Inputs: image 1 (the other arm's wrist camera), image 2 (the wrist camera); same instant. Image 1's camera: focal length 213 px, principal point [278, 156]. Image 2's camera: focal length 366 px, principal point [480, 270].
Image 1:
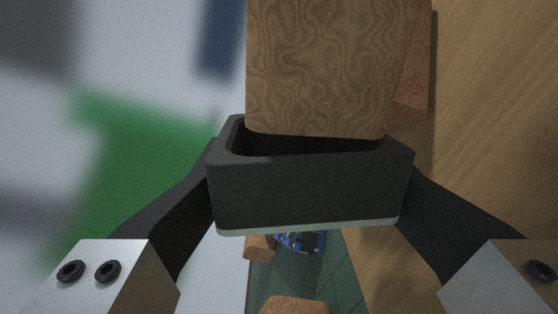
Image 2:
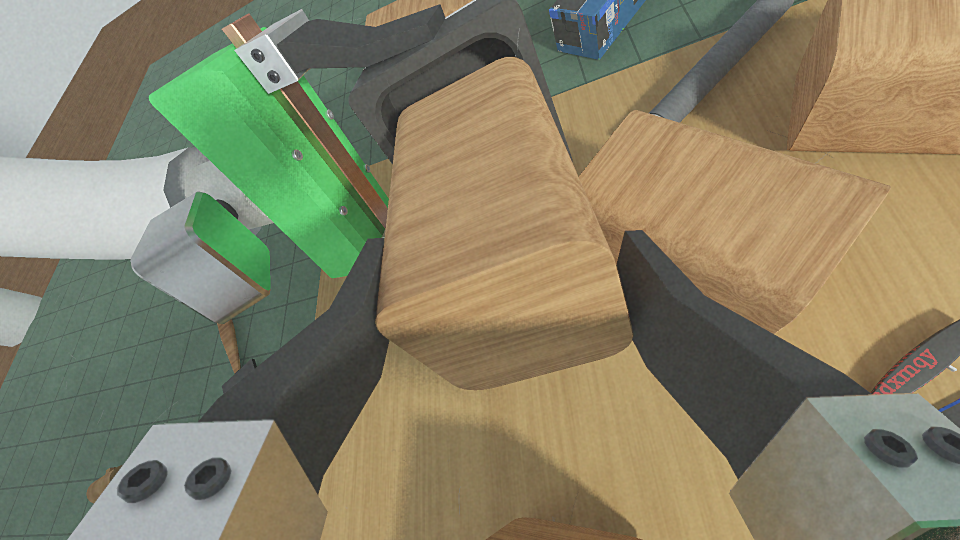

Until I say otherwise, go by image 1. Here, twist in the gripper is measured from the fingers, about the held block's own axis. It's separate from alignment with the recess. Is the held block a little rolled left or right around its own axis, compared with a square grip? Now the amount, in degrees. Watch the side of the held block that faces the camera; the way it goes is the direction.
Right, 24°

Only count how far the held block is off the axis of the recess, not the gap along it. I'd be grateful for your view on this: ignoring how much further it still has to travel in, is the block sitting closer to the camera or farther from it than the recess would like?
farther

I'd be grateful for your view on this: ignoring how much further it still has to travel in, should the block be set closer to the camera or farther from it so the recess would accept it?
closer

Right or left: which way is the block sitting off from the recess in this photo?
right

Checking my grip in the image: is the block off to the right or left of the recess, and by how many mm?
Right, 4.2 mm

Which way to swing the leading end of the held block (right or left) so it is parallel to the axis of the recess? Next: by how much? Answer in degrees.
Right, 5°

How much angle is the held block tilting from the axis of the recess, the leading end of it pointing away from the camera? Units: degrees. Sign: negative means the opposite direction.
-1

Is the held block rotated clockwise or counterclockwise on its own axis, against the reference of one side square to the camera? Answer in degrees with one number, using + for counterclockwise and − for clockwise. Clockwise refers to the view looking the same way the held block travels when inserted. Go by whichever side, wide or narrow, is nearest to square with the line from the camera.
+12

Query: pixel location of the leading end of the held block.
[306, 118]

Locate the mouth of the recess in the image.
[297, 128]

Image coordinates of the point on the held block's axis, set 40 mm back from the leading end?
[319, 20]

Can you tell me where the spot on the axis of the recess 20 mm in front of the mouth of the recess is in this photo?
[298, 82]

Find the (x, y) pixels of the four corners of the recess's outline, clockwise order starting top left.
[240, 116], [336, 112], [391, 147], [226, 155]

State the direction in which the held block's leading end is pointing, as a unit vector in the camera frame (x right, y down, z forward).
[-0.08, 0.91, 0.40]

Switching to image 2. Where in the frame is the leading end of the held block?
[483, 145]

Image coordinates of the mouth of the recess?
[468, 135]

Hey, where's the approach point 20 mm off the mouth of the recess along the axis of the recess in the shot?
[470, 159]

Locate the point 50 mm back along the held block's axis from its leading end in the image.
[497, 229]

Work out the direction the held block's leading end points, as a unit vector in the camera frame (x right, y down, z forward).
[-0.09, -0.76, 0.64]

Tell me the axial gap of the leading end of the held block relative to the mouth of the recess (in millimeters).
3.3 mm

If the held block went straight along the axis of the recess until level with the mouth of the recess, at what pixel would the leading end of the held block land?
[482, 141]

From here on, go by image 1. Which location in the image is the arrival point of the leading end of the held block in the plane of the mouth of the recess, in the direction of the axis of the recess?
[306, 125]

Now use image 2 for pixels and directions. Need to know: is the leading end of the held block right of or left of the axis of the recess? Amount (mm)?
Right, 5.4 mm

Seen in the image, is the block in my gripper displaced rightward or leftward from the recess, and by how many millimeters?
Rightward, 5.4 mm
